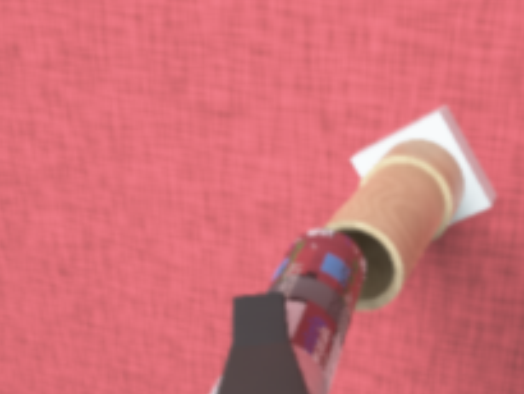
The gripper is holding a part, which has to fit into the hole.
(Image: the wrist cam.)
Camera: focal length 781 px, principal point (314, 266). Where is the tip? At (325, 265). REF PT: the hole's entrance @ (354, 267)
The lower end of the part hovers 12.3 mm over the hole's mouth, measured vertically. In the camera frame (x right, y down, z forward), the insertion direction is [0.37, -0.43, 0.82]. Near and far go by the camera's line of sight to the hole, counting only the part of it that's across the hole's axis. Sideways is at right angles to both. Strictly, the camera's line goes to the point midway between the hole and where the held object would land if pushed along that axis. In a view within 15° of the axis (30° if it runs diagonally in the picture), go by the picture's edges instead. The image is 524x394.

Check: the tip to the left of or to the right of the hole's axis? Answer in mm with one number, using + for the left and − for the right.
+6.3
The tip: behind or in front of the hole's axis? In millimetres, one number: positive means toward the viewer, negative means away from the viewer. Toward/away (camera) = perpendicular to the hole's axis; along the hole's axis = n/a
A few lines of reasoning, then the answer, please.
Tip at (325, 265), hole at (354, 267)
Gap along the axis ≈ 12.3 mm
Pushed straight in, it lands at (341, 246)
Its miss has a component of 8.5 px toward the viewer
Scale that way ≈ 3.09 px/mm
Offset = 8.5 / 3.09 = 2.8 mm
Answer: +2.8
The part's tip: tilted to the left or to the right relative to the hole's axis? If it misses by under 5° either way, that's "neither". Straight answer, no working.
left
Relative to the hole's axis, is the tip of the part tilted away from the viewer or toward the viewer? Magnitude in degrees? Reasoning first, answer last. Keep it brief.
Tip at (325, 265)
30 mm back along its center line: (301, 323)
If it were straight, that would be at (277, 322)
The difference has a component of 12.6 px toward the viewer
At about 3.44 px/mm, that's 12.6 / 3.44 = 3.7 mm
Its back end leans asin(3.7 / 30) = 7° that way, so its tip points away from the viewer
Answer: away, 7°
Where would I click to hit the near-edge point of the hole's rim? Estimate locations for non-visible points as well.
(376, 240)
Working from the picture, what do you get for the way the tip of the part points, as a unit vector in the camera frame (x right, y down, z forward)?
[0.19, -0.44, 0.88]
